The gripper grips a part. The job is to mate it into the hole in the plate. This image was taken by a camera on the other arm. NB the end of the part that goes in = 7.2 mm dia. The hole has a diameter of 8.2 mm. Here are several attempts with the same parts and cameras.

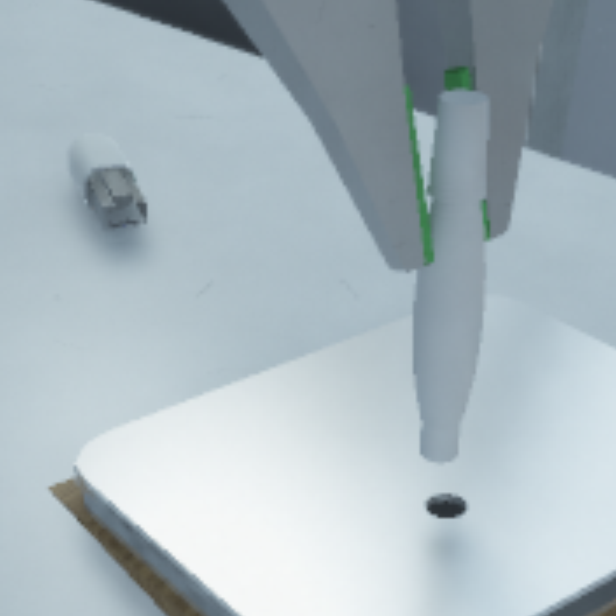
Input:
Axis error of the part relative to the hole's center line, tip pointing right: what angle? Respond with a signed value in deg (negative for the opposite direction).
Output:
-2
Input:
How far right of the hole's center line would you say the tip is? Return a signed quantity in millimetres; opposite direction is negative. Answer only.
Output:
-1.8

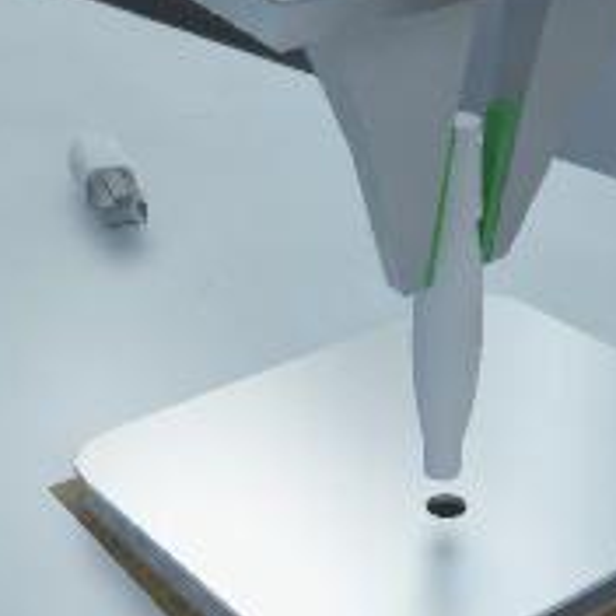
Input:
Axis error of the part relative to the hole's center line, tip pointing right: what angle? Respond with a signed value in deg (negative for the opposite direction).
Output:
0
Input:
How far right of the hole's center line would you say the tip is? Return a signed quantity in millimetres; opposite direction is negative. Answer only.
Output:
-1.1

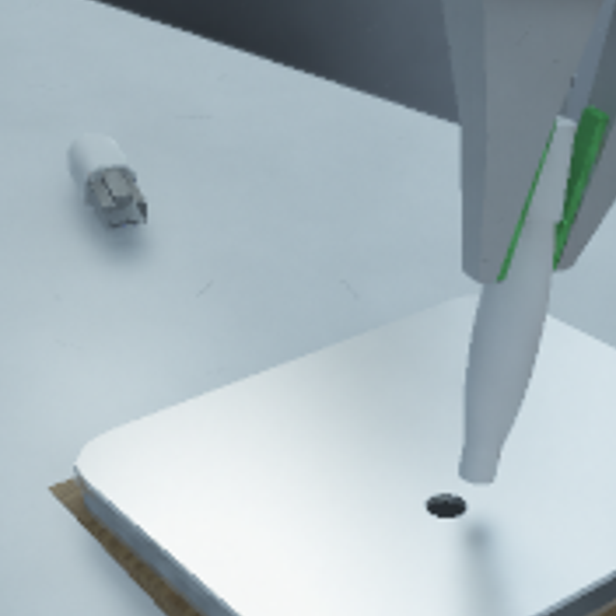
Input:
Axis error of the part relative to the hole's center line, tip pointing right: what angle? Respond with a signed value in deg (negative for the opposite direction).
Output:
-8
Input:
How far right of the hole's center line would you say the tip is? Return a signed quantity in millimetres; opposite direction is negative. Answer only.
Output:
5.4

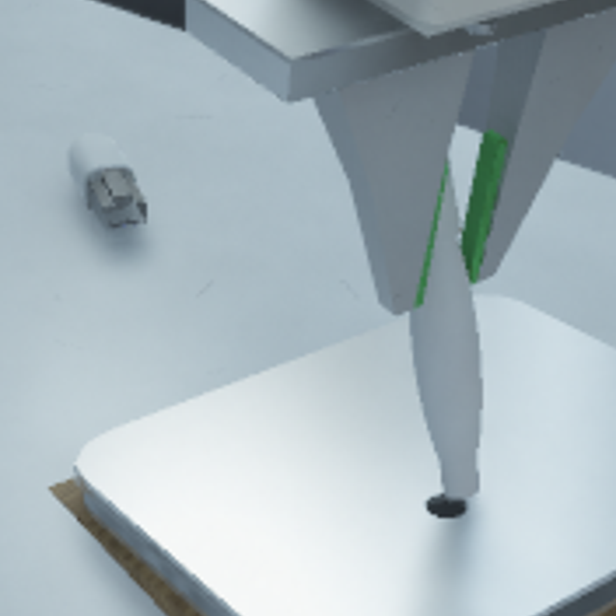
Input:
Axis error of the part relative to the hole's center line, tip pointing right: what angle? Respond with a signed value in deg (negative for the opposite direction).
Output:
8
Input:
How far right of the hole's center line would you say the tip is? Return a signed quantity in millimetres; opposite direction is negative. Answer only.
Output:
2.8

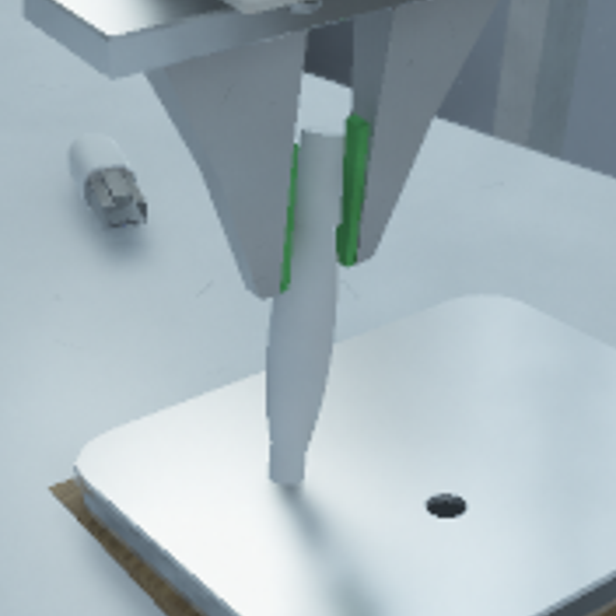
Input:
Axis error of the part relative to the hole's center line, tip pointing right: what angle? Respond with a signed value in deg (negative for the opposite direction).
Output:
-7
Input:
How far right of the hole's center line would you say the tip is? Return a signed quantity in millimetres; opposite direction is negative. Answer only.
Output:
-31.1

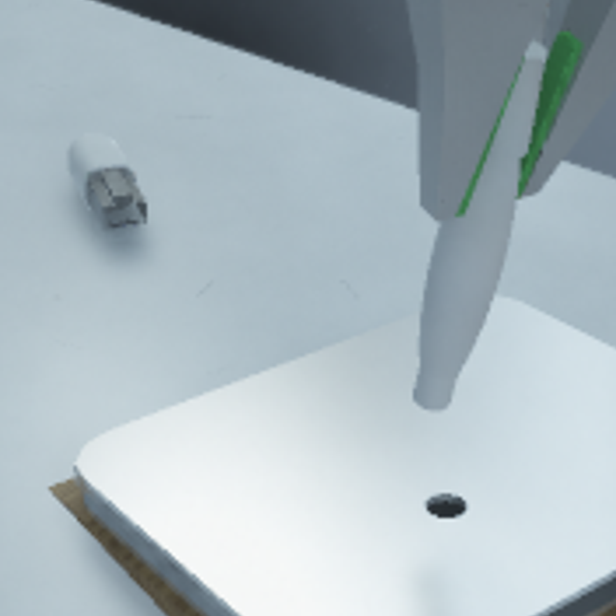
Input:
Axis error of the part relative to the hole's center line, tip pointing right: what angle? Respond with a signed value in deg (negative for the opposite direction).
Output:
-11
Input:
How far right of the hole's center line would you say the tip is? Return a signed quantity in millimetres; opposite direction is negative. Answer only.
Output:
-3.6

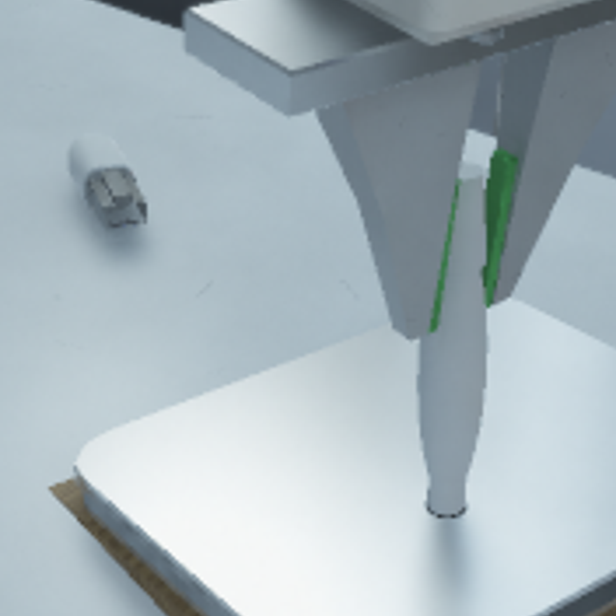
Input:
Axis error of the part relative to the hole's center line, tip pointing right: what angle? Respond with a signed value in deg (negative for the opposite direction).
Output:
0
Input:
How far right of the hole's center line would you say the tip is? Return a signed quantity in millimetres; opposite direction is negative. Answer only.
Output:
0.0

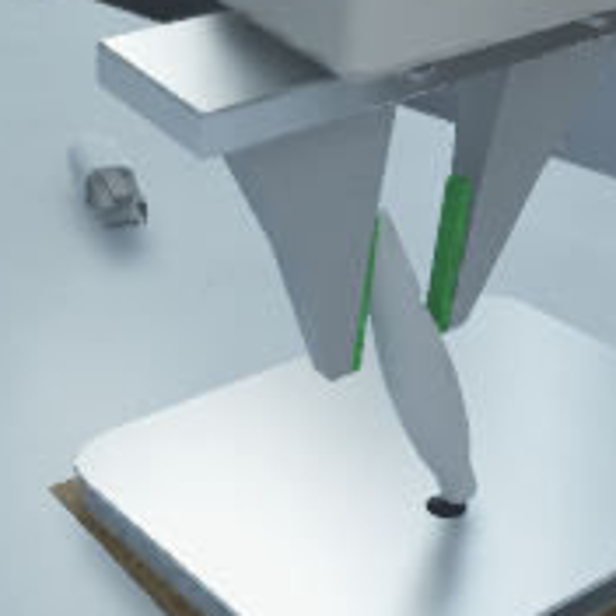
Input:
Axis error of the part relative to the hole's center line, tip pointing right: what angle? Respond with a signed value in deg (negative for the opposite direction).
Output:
15
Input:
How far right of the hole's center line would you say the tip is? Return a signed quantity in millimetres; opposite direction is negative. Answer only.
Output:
2.5
